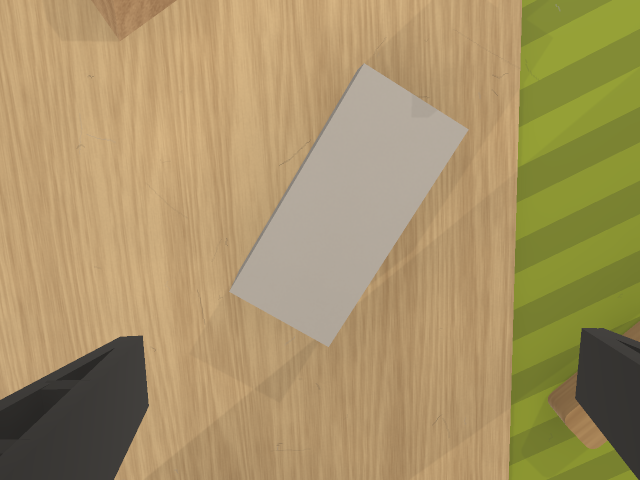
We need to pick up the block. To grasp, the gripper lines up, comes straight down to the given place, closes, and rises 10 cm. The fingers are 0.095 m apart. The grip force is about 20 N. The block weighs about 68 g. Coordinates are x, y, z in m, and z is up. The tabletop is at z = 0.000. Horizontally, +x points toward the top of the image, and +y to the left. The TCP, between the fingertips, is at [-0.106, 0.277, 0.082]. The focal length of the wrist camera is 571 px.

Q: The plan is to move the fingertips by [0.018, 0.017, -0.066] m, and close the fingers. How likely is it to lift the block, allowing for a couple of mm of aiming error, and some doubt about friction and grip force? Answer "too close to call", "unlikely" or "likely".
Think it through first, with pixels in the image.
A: Open fingertips: [146, 229] and [438, 224]
Their height above the table: 0.016 m
Way in: clear.
The fingers overlap it by 0.010 m from their tips.
Width at the pads: 0.050 m
Once gripped, the pads press on it about 10° from head-on.
Weight: about 68 g
Center of mass: [343, 206], 0.007 m horizontally from the middle of where it's gripped
The pads can hold that.
Answer: likely

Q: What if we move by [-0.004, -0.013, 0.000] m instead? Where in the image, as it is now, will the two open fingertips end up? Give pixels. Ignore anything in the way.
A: [204, 389] and [632, 381]

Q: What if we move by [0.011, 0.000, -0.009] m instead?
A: [154, 310] and [565, 304]

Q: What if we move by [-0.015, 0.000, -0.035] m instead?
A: [184, 366] and [517, 360]

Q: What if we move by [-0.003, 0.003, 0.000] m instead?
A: [134, 383] and [564, 375]
